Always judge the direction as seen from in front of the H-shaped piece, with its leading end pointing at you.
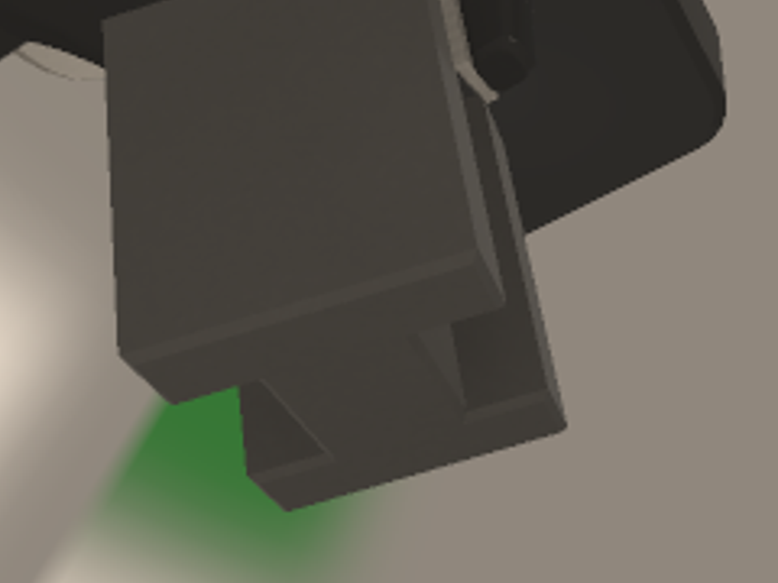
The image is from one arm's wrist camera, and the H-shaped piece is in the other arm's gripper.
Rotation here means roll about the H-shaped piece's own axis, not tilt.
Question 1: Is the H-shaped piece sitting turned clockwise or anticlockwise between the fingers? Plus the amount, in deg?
Clockwise, 16°
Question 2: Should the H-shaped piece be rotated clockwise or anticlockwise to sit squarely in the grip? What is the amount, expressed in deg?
Anticlockwise, 16°
